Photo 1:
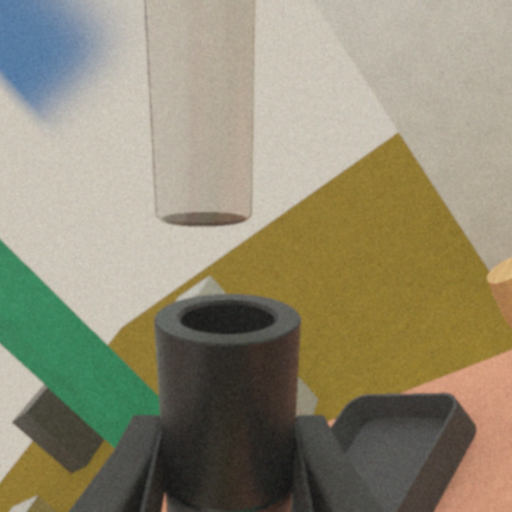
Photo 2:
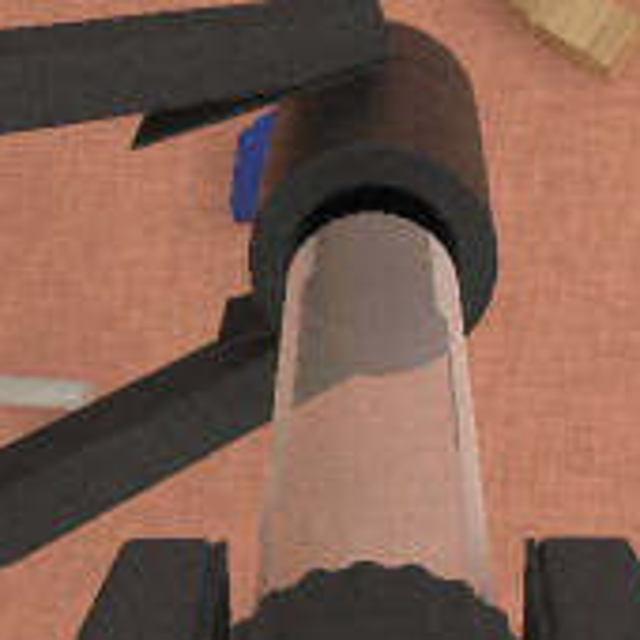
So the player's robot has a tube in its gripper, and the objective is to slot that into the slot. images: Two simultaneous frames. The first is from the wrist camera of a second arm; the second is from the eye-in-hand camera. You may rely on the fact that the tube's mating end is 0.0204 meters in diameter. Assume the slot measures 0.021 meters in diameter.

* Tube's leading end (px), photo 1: [204, 218]
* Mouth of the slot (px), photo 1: [227, 315]
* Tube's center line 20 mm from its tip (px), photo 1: [202, 114]
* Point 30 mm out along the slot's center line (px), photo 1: [226, 174]
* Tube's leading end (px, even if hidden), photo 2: [372, 290]
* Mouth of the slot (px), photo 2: [373, 264]
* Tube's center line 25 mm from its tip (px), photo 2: [373, 382]
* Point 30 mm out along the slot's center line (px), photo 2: [370, 362]
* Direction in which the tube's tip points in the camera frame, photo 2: [-0.02, -0.45, 0.89]
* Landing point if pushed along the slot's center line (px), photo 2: [374, 227]
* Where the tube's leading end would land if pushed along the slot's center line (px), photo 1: [206, 312]

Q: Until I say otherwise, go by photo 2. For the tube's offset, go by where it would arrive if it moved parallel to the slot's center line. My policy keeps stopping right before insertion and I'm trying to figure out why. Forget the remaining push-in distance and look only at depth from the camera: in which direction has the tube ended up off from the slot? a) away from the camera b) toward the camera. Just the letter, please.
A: b

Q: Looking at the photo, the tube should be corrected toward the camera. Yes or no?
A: No
